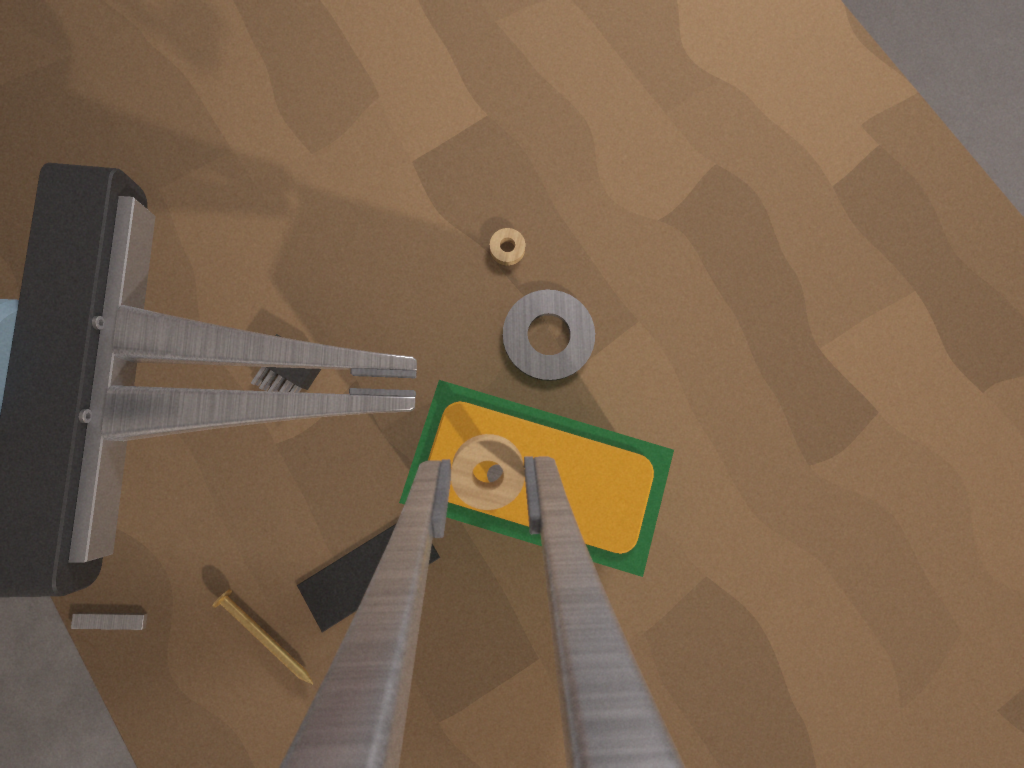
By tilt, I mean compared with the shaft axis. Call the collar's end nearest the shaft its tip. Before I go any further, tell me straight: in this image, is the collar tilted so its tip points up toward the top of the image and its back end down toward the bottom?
Yes
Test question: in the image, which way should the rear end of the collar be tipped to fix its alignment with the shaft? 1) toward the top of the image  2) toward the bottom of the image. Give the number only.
1
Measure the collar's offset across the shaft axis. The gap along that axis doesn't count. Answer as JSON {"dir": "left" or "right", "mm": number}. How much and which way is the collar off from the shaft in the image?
{"dir": "left", "mm": 2.5}
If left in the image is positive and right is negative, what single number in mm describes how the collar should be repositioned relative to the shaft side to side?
-2.5 mm
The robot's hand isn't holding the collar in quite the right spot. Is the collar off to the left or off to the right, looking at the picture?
It's off to the left.
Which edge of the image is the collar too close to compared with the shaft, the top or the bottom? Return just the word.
top
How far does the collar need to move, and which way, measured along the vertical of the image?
2.7 mm toward the bottom
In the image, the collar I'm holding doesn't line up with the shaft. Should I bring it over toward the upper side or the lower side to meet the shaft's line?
lower
